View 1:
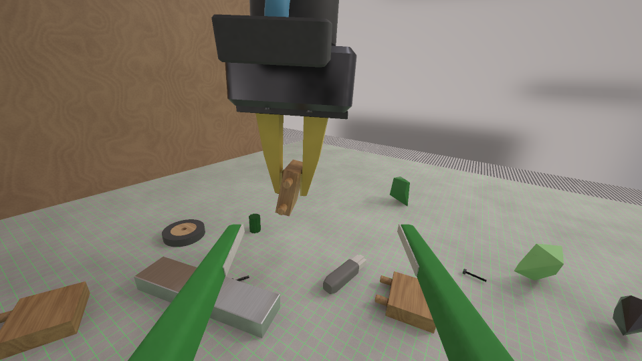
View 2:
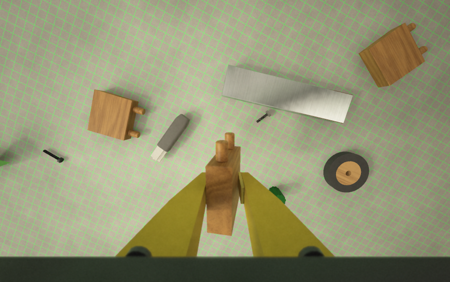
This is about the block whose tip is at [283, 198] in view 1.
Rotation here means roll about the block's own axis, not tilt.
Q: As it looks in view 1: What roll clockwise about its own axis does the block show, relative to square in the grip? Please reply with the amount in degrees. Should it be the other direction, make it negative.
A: +11
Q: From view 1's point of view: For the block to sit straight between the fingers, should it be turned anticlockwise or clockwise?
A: Anticlockwise
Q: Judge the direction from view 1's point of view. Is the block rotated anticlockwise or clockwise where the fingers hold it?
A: Clockwise
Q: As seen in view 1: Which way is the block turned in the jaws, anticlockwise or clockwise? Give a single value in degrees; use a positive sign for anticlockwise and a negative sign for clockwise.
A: -11
